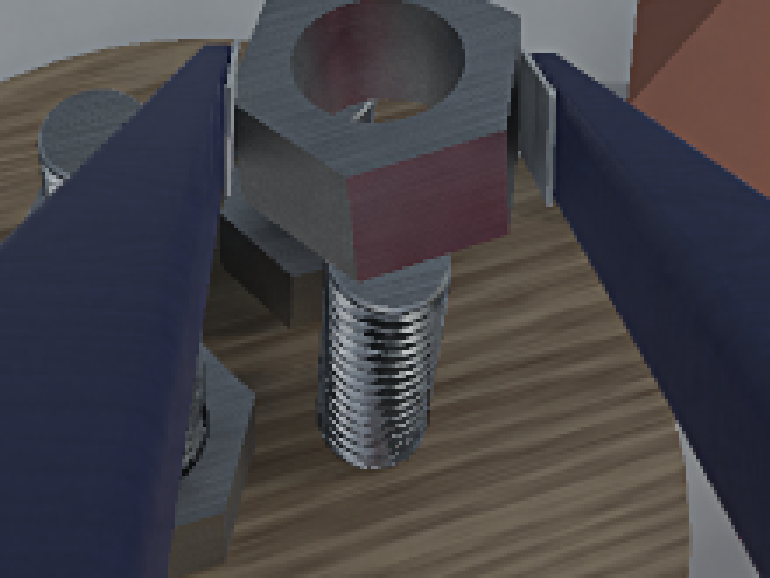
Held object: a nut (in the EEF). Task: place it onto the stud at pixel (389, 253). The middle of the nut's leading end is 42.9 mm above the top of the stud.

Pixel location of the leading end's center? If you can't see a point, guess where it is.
[386, 159]

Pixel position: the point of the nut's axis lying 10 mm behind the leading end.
[381, 100]

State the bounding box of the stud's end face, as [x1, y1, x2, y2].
[331, 202, 448, 307]

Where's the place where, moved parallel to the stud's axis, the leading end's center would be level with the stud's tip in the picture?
[367, 350]

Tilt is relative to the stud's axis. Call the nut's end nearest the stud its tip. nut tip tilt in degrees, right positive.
8

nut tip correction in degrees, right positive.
-8

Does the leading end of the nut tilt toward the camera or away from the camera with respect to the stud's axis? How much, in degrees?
Toward, 5°

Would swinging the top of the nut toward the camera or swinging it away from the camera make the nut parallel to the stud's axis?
Toward

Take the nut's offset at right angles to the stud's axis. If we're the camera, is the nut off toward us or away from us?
toward us

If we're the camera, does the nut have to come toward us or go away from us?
away from us

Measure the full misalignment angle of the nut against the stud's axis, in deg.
9°
